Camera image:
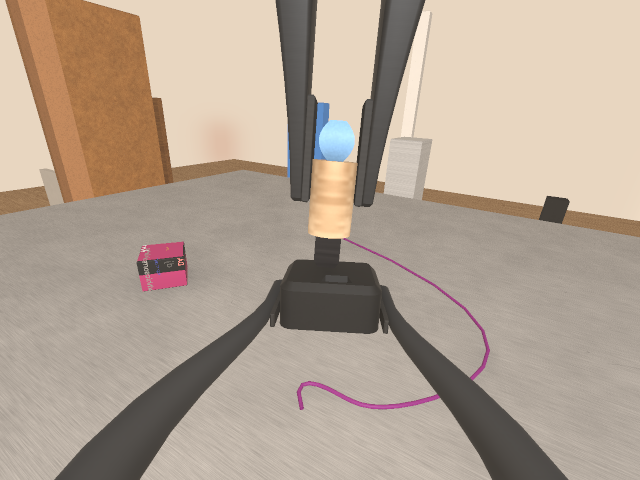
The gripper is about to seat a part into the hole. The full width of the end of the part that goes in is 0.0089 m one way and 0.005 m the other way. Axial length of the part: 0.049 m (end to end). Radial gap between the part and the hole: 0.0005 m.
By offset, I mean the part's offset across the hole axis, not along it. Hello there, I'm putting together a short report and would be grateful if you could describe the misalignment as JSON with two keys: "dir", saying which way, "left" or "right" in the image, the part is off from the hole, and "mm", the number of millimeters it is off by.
{"dir": "left", "mm": 4.0}

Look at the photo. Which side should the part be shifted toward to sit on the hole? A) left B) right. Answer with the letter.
B

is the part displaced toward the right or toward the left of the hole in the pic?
toward the left

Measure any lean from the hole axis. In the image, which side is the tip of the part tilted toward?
Left

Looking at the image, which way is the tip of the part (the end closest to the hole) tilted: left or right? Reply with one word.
left

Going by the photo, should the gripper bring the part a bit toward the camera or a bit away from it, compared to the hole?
A bit toward the camera, 8.1 mm.
